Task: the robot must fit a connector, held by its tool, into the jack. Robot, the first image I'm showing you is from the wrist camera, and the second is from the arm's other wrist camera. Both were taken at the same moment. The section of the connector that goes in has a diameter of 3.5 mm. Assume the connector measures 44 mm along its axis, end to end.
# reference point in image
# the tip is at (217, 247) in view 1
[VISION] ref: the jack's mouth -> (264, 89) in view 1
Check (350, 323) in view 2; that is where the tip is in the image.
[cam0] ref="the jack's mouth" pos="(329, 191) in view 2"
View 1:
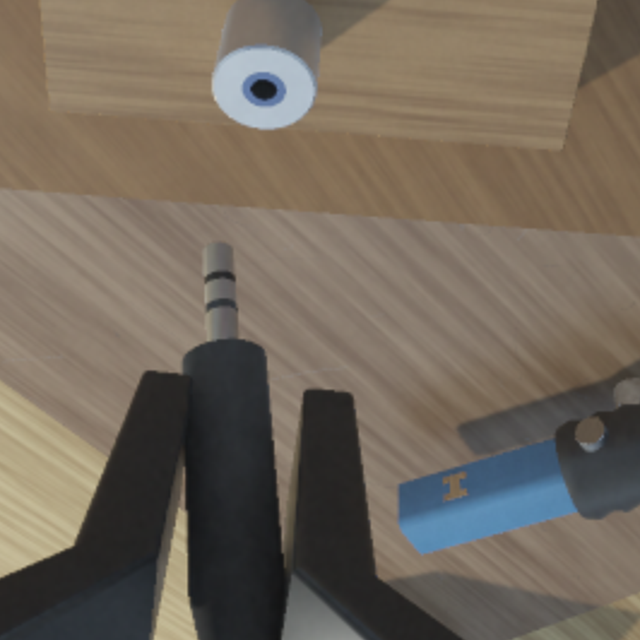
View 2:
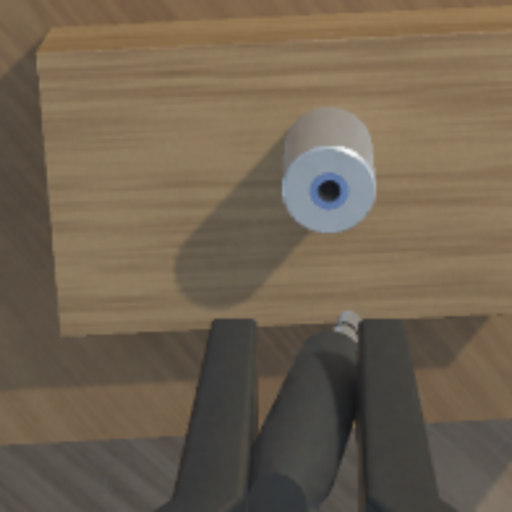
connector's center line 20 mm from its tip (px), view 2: (322, 390)

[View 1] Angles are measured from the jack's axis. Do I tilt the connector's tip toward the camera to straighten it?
No.

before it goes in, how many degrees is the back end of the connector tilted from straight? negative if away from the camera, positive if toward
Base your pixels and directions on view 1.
-11°

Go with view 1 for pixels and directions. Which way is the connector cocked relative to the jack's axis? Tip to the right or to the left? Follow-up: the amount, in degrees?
11 degrees left
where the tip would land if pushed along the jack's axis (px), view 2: (344, 201)

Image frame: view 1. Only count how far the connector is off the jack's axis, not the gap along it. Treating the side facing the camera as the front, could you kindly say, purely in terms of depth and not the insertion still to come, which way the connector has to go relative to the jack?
Toward the back
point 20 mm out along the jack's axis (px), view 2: (330, 259)
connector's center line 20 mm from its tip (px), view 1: (227, 413)

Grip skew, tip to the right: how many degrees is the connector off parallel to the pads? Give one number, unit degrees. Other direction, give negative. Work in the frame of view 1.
-11
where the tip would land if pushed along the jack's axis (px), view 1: (248, 78)
